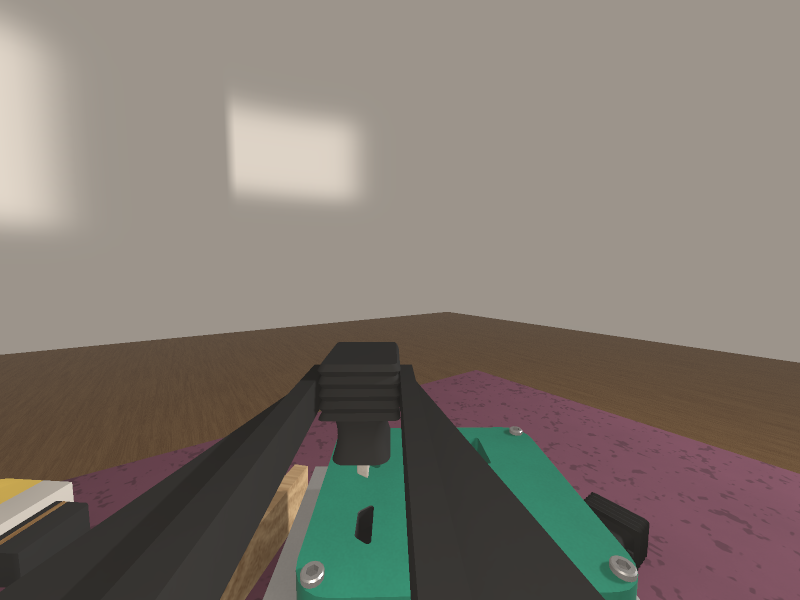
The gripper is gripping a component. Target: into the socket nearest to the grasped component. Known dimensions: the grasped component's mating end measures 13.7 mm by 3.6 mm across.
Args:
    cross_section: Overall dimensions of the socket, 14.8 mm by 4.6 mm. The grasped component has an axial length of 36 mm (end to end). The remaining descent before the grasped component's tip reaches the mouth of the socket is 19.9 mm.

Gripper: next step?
It's lined up and straight, so slide it straight in.
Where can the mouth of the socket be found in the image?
(364, 523)
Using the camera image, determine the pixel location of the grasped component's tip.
(364, 464)
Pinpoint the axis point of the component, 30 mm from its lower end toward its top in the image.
(363, 370)
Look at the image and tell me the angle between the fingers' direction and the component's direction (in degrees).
90.0 degrees
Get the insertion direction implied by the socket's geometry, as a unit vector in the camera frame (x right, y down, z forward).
[0.00, 1.00, 0.09]
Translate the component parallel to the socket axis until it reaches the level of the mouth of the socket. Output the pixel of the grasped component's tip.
(364, 523)
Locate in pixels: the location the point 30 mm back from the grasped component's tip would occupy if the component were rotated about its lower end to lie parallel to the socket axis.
(363, 370)
